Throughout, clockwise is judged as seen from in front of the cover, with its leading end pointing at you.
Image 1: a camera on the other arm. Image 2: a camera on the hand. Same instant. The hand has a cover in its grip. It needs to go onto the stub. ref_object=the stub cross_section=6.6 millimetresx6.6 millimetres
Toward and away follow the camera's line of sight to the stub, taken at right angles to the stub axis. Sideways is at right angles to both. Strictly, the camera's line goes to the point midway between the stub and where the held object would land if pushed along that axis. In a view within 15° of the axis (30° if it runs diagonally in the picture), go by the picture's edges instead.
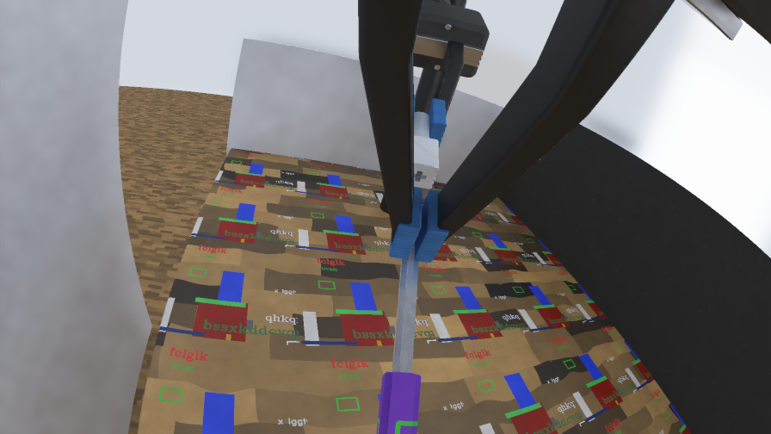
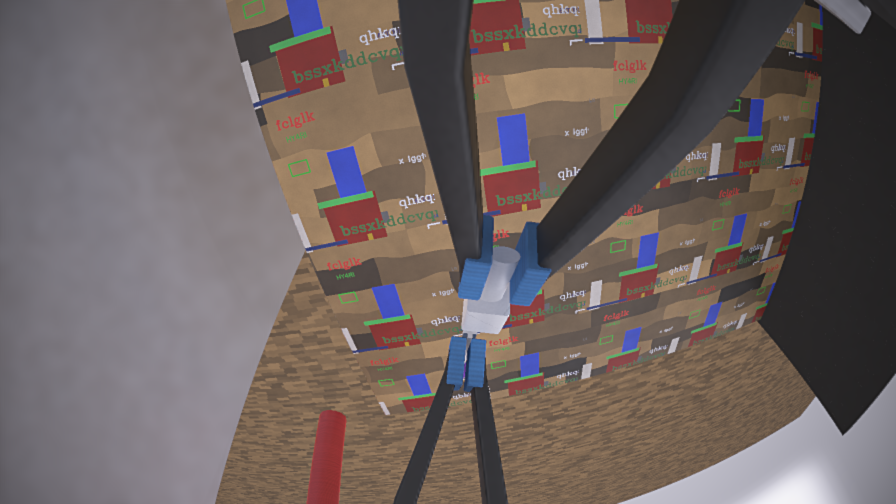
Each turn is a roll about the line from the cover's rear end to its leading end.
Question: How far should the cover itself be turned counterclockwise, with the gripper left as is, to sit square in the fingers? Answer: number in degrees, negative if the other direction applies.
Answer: 0
